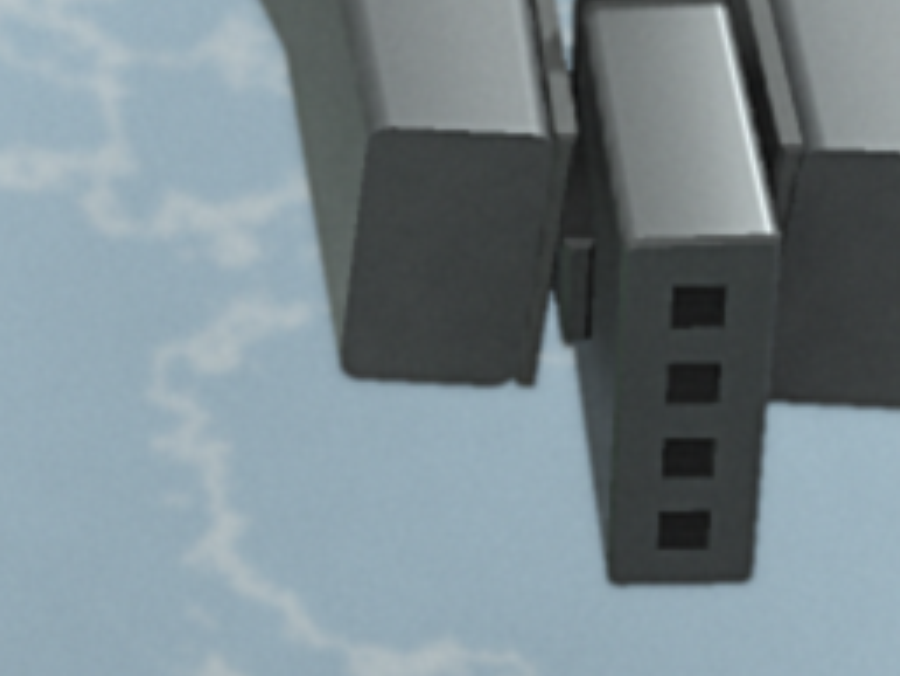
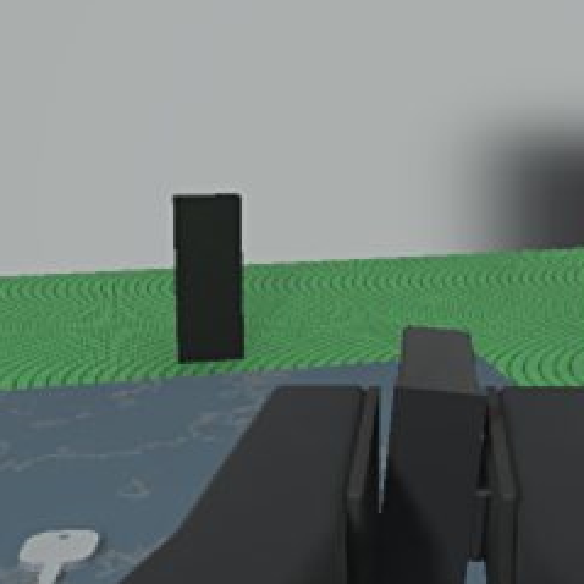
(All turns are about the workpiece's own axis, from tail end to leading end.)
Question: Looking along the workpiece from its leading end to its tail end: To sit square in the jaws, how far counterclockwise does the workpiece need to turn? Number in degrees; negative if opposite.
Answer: -6
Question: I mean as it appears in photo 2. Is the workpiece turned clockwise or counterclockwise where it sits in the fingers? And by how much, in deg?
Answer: clockwise, 6 degrees
